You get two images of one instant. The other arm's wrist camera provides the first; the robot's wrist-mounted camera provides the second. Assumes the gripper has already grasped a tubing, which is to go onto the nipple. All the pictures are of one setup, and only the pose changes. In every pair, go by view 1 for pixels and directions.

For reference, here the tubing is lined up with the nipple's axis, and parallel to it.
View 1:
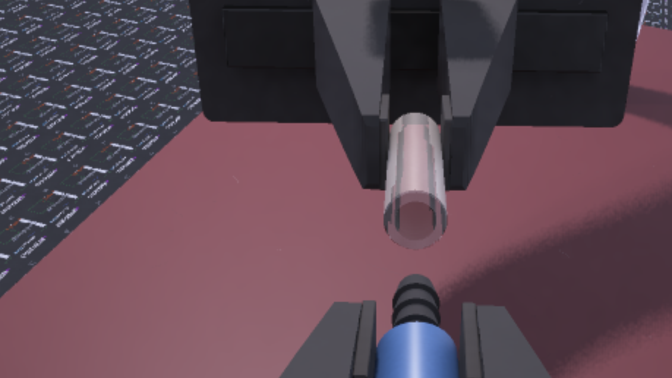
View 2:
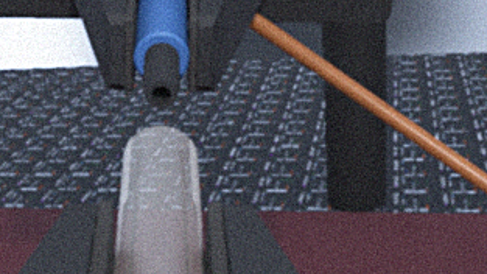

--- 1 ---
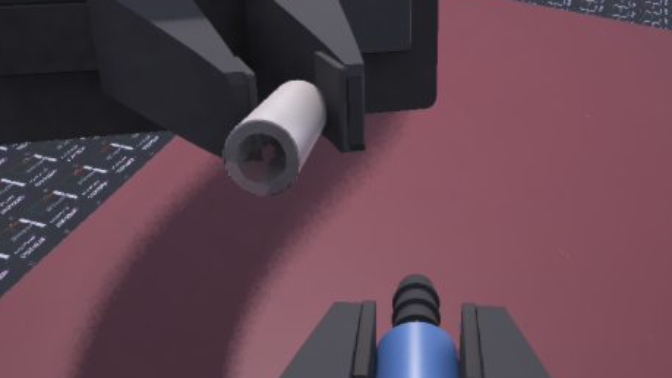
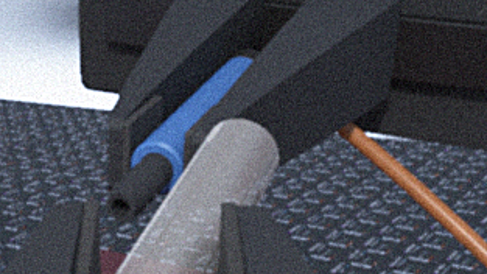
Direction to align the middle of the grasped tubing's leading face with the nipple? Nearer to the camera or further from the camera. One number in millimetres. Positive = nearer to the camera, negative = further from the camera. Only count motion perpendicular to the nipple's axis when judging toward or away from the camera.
-13.2

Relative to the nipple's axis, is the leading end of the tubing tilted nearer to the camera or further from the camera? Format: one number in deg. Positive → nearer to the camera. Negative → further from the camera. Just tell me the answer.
8

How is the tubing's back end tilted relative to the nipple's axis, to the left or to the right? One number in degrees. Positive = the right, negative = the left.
2

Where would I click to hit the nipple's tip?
(415, 290)

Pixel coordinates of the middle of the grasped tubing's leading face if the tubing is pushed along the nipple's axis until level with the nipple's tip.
(253, 178)

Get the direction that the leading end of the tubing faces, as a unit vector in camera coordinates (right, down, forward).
[-0.02, 0.44, -0.90]

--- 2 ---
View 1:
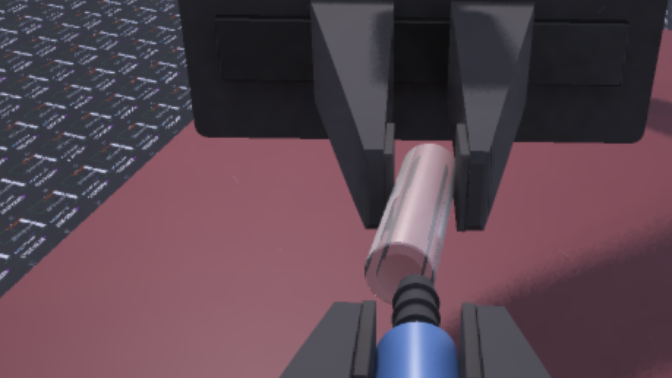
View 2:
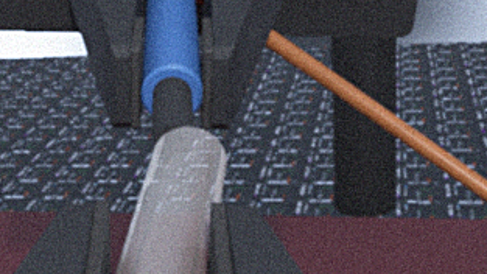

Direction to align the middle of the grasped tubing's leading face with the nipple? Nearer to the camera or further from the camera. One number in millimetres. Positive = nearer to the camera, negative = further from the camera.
0.5

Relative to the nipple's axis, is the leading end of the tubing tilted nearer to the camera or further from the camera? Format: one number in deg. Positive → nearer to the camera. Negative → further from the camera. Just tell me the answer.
-1

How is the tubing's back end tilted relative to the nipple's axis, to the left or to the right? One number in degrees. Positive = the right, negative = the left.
7

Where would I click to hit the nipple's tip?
(415, 290)

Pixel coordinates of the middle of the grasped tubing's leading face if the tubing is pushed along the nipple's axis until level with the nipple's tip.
(399, 292)

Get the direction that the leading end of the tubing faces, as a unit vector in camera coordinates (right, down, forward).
[-0.14, 0.56, -0.82]
